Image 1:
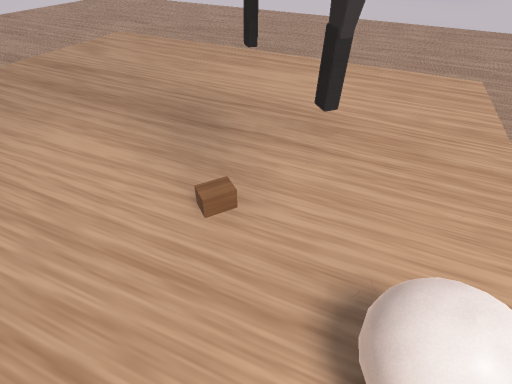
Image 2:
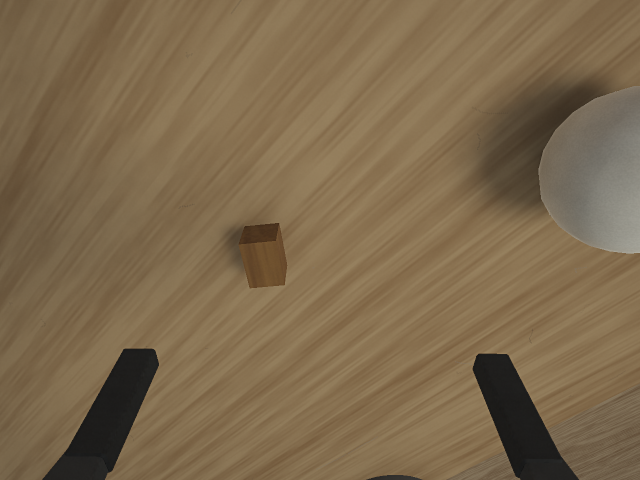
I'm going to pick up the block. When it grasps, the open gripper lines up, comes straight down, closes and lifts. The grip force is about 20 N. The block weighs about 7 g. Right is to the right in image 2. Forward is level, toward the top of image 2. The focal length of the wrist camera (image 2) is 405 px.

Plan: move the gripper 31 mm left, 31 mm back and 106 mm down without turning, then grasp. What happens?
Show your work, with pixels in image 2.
Open fingertips: (180, 250) and (345, 252)
Their height above the table: 13 mm
Way in: clear.
The fingers overlap it by 7 mm from their tips.
Width at the pads: 20 mm
Once gripped, the pads press on it about 5° from head-on.
Weight: about 7 g
Center of mass: (264, 255), 5 mm horizontally from the middle of where it's gripped
The pads can hold that.
Answer: It's held firmly, and lifts cleanly.

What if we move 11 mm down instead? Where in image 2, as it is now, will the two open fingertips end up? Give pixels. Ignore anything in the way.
(170, 329) and (462, 333)

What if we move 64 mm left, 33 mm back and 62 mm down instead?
(80, 303) and (277, 306)
